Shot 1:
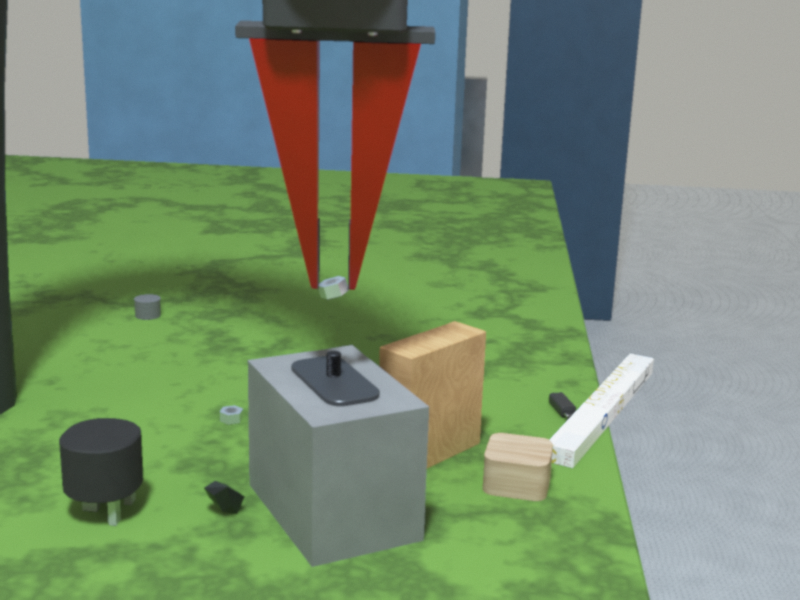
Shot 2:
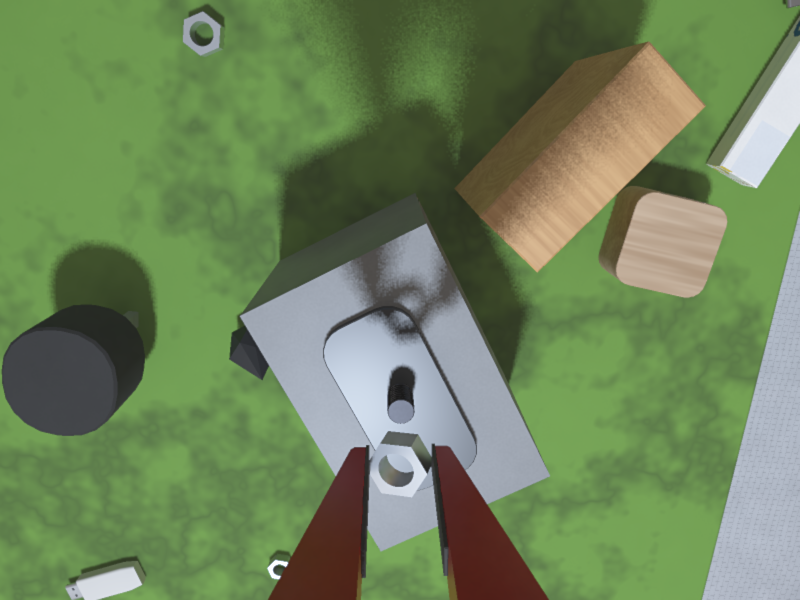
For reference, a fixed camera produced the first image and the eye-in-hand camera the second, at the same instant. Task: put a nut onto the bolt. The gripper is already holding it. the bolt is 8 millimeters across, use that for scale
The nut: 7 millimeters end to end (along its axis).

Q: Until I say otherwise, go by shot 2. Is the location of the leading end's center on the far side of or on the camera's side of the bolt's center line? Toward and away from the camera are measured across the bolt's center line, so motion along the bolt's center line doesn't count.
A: Camera's side
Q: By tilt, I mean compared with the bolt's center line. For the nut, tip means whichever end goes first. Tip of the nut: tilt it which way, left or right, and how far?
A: 17° to the left
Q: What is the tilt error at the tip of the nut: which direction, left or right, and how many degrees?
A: Right, 17°
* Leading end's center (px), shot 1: [335, 294]
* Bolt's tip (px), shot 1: [333, 353]
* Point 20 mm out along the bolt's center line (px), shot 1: [334, 316]
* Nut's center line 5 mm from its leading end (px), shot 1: [332, 284]
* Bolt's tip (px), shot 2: [401, 411]
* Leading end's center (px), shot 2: [403, 456]
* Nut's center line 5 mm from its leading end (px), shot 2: [398, 466]
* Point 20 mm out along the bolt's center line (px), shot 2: [402, 446]
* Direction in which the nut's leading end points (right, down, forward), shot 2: [0.26, -0.26, 0.93]
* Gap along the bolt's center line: 31 mm
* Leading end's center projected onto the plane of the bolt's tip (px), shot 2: [401, 401]
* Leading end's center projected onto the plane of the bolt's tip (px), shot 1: [334, 350]
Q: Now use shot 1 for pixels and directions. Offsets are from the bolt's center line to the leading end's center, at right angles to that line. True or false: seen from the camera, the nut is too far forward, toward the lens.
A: False
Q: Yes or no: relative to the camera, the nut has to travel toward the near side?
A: Yes
